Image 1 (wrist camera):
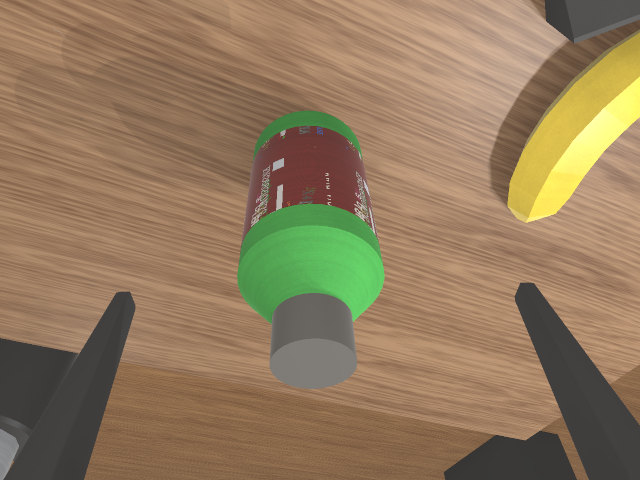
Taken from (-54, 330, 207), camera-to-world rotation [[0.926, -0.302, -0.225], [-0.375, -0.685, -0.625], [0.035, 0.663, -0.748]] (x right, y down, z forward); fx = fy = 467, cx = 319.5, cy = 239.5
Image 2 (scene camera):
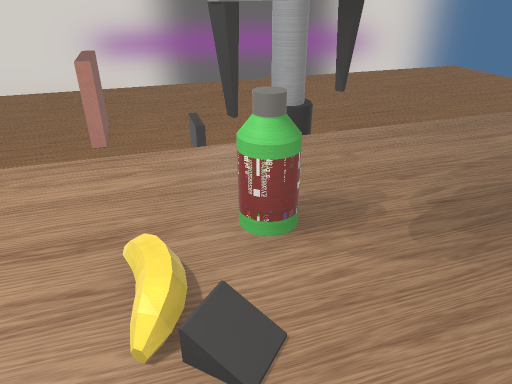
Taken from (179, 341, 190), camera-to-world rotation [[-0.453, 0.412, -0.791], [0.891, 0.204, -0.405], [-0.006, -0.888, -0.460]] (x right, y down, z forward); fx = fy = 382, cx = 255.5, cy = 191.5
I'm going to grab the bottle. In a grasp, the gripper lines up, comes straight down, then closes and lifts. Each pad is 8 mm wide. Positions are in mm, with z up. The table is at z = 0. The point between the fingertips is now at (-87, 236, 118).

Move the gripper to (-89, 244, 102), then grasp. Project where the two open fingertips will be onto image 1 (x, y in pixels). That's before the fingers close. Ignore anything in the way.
(121, 243) and (486, 236)

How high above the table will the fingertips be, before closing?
102 mm

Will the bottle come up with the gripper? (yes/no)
no

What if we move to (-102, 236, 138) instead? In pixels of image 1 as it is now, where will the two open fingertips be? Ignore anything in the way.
(62, 374) and (484, 362)

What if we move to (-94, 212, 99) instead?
(172, 305) and (484, 298)

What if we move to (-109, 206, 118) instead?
(133, 372) and (459, 363)

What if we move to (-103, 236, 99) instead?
(105, 267) and (444, 260)
